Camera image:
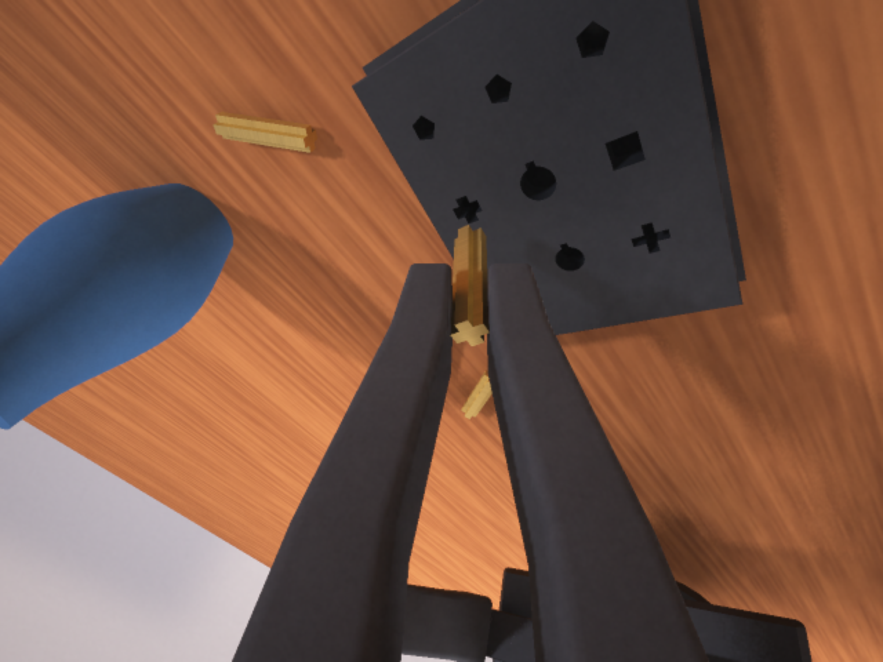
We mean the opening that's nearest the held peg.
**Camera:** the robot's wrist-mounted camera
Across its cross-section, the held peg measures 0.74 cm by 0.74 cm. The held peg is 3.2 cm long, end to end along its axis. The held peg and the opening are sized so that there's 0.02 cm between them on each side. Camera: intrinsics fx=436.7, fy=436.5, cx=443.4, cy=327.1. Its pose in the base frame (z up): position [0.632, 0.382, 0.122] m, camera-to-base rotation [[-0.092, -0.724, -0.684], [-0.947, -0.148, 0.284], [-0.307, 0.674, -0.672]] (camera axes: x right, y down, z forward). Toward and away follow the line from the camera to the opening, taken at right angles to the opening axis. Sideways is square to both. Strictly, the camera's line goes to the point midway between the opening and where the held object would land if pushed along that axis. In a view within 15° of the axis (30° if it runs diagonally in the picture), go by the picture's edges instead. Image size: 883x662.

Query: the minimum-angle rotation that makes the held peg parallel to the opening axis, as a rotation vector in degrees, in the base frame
[-15, 4, 0]
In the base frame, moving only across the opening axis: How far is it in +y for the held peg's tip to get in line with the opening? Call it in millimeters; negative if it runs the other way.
4.3
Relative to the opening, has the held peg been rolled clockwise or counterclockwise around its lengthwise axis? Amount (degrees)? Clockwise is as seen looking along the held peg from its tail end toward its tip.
Clockwise, 0.6°
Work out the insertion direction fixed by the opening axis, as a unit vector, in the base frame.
[0.00, 0.00, -1.00]
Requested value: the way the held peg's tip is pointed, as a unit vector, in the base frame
[0.07, 0.26, -0.96]
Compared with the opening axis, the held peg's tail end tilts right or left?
Right
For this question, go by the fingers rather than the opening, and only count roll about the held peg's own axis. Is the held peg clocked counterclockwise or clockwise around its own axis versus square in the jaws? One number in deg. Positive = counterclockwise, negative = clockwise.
27.8
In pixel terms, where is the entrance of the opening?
(467, 210)
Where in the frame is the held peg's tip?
(470, 237)
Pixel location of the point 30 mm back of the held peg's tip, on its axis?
(469, 325)
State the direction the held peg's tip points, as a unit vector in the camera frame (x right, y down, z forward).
[0.04, -0.74, 0.68]
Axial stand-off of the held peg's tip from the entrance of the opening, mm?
12.6 mm
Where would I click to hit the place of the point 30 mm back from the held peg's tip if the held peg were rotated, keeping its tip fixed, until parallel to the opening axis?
(431, 315)
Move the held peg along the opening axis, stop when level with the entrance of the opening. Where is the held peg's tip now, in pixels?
(482, 213)
